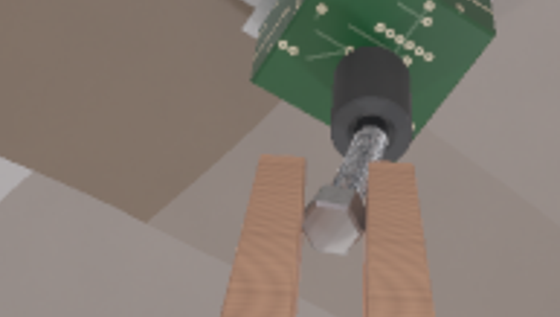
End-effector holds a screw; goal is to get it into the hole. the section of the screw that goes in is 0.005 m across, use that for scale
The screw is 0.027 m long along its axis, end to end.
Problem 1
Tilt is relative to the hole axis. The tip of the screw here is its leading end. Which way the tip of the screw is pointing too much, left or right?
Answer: It points too much to the right.
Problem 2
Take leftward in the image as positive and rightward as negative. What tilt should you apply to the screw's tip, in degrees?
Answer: 11°
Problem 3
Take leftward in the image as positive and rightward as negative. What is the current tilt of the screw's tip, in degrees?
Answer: -11°
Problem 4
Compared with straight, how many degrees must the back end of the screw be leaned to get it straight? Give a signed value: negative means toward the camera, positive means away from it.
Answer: +5°
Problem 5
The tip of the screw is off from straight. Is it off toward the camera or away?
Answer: away
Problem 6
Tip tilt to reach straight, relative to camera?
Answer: 5° toward the camera.
